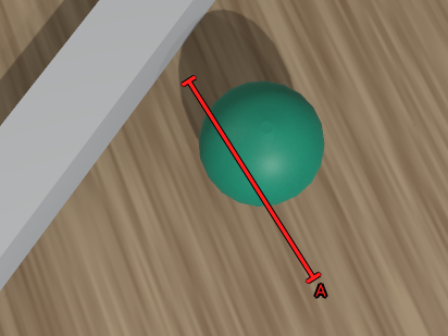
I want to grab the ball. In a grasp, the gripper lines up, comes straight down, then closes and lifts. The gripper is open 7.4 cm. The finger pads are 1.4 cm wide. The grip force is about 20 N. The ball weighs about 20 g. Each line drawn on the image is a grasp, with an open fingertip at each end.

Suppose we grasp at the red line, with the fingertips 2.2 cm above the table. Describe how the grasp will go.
It's held firmly, and lifts cleanly.
